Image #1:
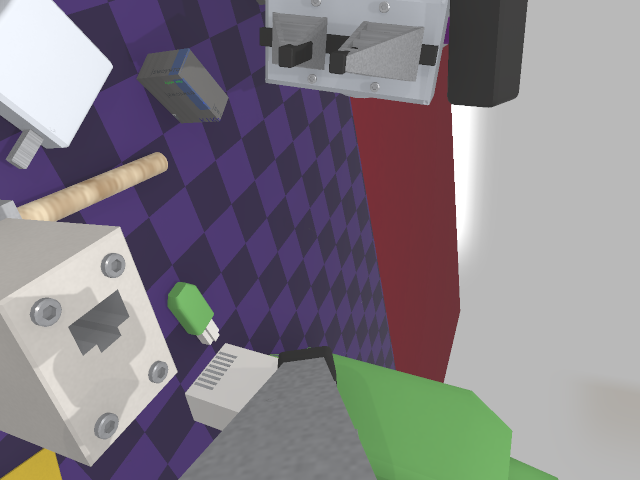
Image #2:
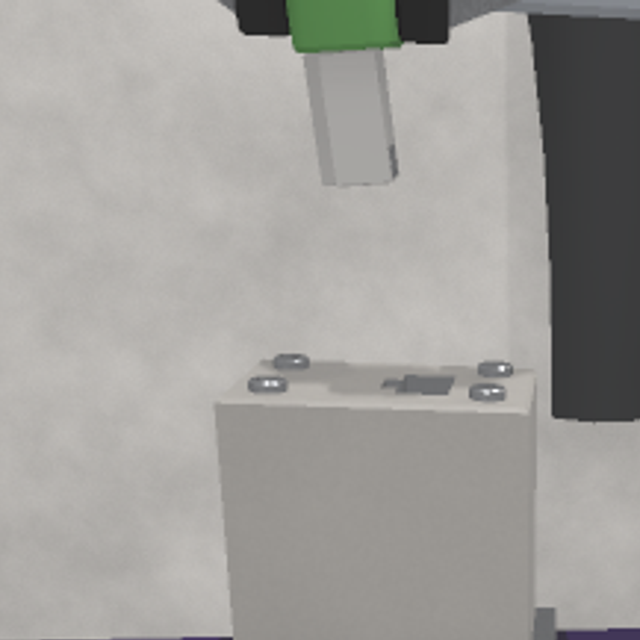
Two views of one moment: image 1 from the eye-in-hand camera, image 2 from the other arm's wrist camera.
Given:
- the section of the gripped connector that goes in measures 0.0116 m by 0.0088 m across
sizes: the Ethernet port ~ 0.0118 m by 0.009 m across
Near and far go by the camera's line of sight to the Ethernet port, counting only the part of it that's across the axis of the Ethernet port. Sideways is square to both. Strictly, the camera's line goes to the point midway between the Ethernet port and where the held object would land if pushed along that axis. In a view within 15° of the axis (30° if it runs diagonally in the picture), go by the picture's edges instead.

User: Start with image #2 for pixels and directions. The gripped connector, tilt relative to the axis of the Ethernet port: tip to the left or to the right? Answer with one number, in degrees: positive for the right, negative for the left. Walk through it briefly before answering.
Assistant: Tip at [369, 181]
10 mm back along its center line: [357, 95]
If it were straight, that would be at [366, 95]
The difference has a component of 8.7 px to the left
At about 8.35 px/mm, that's 8.7 / 8.35 = 1.0 mm
Its back end leans asin(1.0 / 10) = 6° that way, so its tip points to the right
Final answer: 6

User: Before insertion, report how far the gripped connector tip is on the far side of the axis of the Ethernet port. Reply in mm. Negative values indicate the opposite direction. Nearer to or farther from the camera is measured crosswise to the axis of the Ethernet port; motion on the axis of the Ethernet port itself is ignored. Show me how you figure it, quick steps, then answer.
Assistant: Image #2: tip at [369, 181], Ethernet port at [426, 384]
Image #1: tip at [209, 380], Ethernet port at [100, 321]
Let g be the gap along the axis, d the offset away from image #2's camera, and s the offset to the right in image #2
s ≈ -6.4 mm
In image #2 it looks 24.8 mm out along the axis: 0.98 g + 0.21 d = 24.8
In image #1 it looks 5.9 mm across the axis (down is positive): 0.82 d - 0.58 s = 5.9
Solving: g = 24.7 mm, d = 2.7 mm
Final answer: 2.7

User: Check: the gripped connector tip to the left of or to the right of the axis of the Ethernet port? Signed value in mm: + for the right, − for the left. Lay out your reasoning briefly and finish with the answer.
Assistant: Tip at [369, 181], Ethernet port at [426, 384]
Gap along the axis ≈ 24.8 mm
Pushed straight in, it lands at [376, 380]
Its miss has a component of 49.6 px to the left
Scale that way ≈ 7.71 px/mm
Offset = 49.6 / 7.71 = 6.4 mm
Final answer: -6.4
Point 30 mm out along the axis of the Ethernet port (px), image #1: [230, 347]
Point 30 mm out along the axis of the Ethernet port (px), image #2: [420, 140]
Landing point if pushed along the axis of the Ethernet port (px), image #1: [106, 354]
